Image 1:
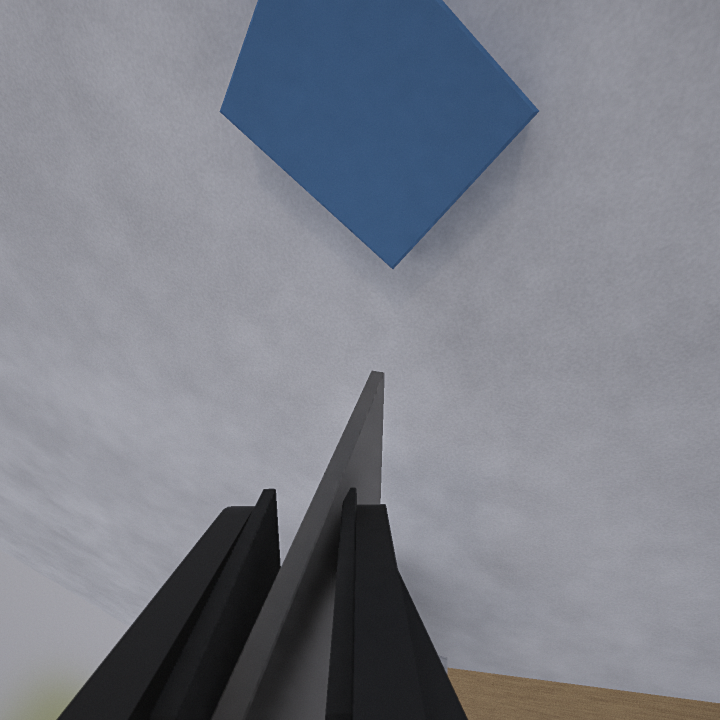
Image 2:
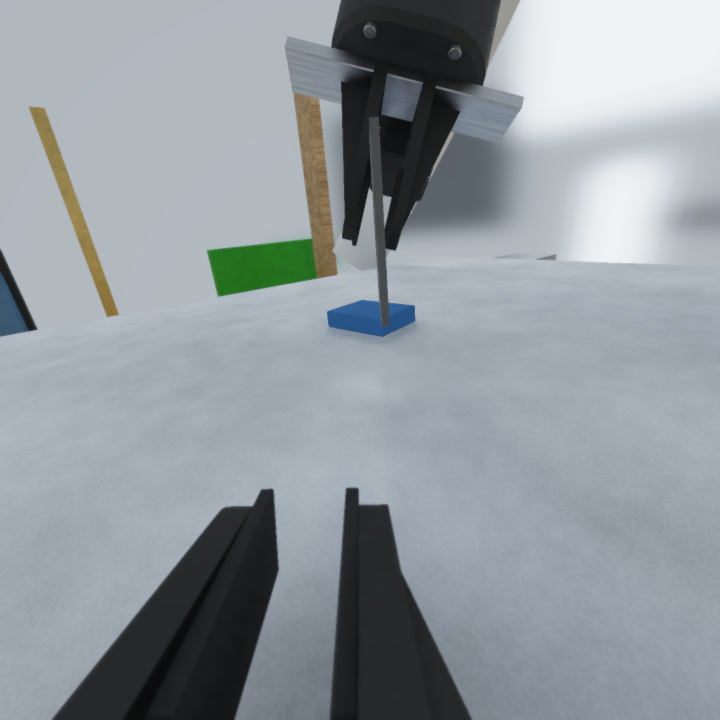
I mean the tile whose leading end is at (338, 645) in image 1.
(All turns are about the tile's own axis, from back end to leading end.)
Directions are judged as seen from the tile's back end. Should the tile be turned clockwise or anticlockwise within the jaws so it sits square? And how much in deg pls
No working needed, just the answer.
anticlockwise, 17 deg
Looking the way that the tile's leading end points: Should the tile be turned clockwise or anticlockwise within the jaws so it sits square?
anticlockwise
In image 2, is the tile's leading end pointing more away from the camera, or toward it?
toward
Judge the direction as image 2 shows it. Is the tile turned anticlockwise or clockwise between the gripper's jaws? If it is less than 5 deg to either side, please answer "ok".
anticlockwise
